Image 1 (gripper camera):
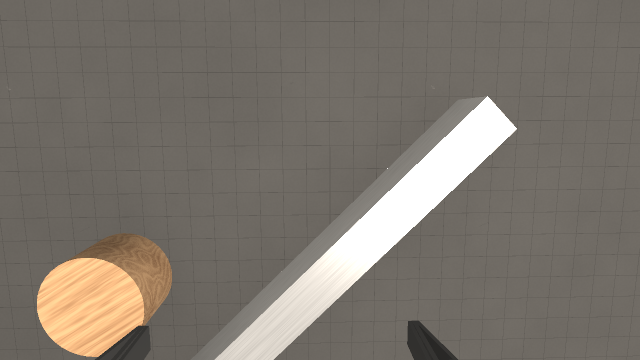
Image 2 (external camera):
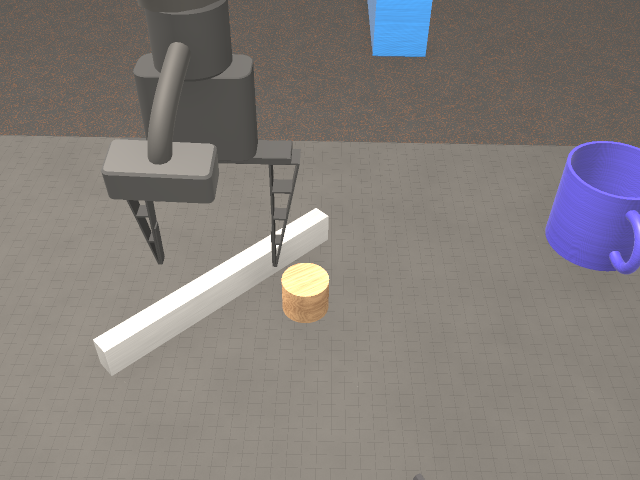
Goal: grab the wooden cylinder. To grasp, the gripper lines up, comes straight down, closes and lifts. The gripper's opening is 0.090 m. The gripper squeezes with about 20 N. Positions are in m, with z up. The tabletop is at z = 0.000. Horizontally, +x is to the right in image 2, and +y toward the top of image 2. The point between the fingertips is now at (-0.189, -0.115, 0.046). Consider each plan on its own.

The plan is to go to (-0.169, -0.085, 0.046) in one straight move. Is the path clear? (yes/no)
yes

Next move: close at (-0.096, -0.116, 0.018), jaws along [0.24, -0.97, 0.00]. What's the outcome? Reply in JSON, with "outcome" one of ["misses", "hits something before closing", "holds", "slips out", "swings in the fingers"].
{"outcome": "slips out"}

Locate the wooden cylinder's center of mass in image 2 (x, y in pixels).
(305, 292)

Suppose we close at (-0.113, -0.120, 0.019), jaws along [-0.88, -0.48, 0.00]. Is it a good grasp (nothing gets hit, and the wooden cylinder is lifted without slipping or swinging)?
Yes

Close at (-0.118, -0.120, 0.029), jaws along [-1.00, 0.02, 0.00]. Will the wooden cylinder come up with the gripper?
Yes
